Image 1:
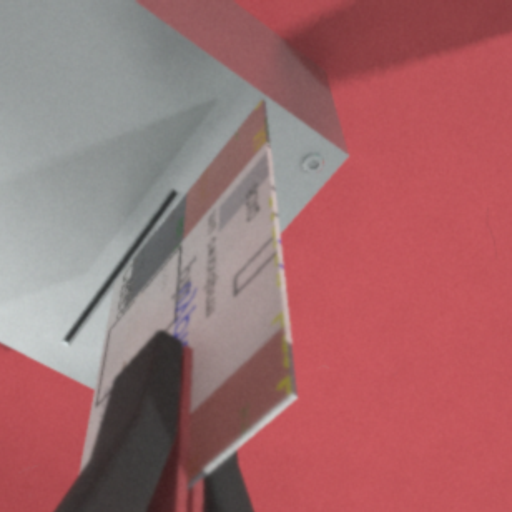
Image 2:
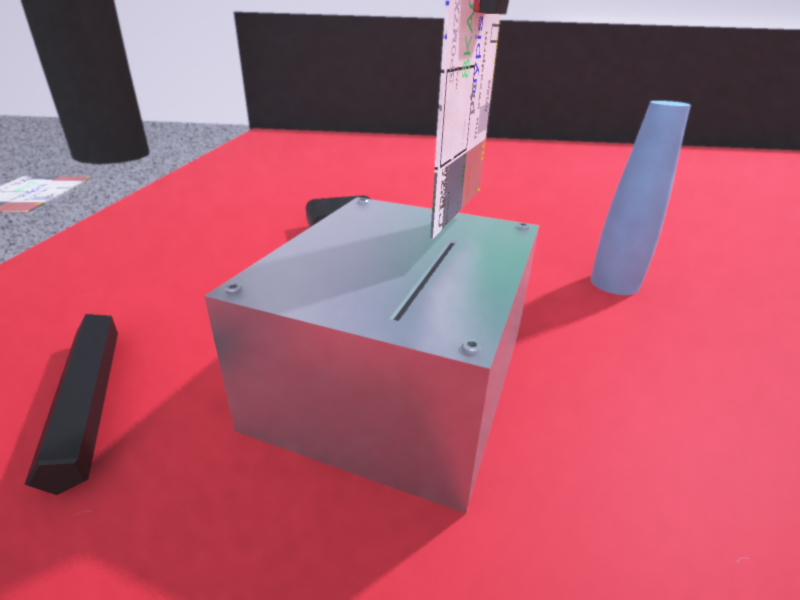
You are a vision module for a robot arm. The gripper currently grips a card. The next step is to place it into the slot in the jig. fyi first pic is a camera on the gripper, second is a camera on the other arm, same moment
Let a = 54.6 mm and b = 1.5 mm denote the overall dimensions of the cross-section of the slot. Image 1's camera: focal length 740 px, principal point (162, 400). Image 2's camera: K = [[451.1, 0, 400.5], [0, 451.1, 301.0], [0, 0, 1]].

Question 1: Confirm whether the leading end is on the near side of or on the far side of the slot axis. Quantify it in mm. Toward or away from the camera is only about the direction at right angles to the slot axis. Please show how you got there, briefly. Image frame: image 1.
Image 1: leading end at (183, 199), slot at (115, 274)
Image 2: leading end at (458, 211), slot at (428, 273)
Let g be the gap along the axis, d the offset away from image 1's camera, and s the offset to the right in image 1
s ≈ 13.2 mm
In image 1 it looks -18.7 mm out along the axis: 0.56 g + 0.82 d - 0.05 s = -18.7
In image 2 it looks 22.1 mm out along the axis: 0.89 g - 0.45 d + 0.07 s = 22.1
Solving: g = 9.4 mm, d = -28.4 mm
Answer: near side, 28.4 mm

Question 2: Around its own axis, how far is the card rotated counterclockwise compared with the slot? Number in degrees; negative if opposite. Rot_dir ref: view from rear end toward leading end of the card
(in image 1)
-2

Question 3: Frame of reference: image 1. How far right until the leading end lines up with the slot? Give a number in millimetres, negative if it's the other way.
-13.2
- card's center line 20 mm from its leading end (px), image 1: (179, 248)
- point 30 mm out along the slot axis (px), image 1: (101, 350)
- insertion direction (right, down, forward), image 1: [0.06, -0.68, 0.73]
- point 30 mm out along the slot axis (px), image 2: (435, 174)
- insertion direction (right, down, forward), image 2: [-0.03, 0.86, 0.51]
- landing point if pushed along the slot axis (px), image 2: (455, 237)
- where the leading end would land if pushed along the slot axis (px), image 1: (184, 179)

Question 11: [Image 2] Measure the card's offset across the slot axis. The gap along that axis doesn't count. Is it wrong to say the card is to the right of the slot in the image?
No

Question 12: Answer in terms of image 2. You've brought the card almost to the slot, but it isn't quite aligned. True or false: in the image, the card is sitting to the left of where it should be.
False
